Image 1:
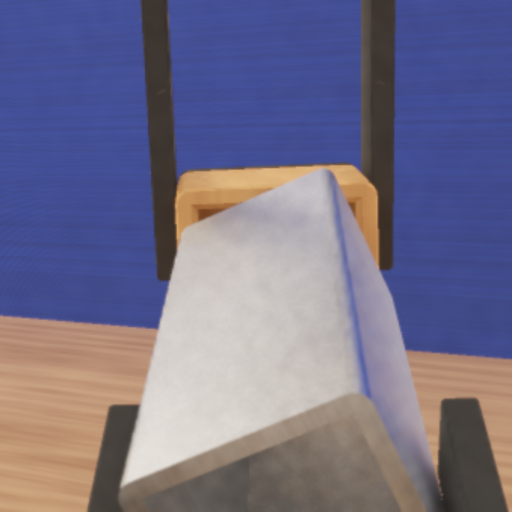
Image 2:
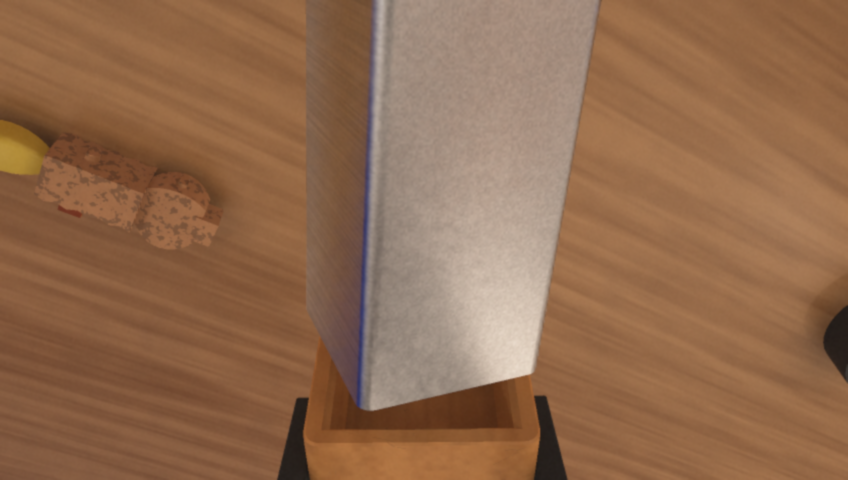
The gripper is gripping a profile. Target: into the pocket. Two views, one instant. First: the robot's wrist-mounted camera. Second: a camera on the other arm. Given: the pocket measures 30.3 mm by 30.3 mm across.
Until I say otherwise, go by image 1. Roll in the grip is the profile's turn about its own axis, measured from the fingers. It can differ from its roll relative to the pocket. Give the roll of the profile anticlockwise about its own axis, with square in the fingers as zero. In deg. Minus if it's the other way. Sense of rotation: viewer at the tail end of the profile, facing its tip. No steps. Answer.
23

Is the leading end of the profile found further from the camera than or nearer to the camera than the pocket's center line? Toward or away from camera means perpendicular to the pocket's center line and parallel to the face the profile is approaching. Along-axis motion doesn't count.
nearer

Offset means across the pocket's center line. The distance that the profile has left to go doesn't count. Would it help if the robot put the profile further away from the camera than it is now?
Yes

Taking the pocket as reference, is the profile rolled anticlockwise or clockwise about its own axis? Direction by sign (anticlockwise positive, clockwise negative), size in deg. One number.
23

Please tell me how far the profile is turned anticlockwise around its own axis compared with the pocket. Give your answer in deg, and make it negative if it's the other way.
23

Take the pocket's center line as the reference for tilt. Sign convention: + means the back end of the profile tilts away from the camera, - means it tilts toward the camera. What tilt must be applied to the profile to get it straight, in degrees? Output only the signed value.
-7

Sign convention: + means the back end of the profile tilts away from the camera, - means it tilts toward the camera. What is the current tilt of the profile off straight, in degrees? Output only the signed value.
+7

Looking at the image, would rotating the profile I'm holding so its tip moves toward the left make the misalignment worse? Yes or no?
No

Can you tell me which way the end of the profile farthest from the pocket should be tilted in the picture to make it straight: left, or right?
Right

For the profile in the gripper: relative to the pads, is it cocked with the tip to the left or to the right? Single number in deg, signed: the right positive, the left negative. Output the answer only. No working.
0
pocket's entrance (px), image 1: [279, 284]
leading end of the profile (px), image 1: [287, 269]
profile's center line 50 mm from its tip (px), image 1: [291, 415]
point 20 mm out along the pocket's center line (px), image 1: [288, 315]
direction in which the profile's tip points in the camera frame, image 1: [0.02, -0.28, 0.96]
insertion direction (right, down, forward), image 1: [-0.05, -0.14, 0.99]
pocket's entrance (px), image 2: [421, 358]
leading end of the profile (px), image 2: [416, 336]
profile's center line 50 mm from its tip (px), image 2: [441, 25]
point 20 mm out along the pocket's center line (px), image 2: [420, 270]
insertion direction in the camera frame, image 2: [0.00, 0.82, 0.57]
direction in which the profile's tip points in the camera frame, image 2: [-0.07, 0.89, 0.45]
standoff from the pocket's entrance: 10.7 mm
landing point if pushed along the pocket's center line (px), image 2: [416, 381]
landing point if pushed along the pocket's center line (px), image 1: [283, 255]
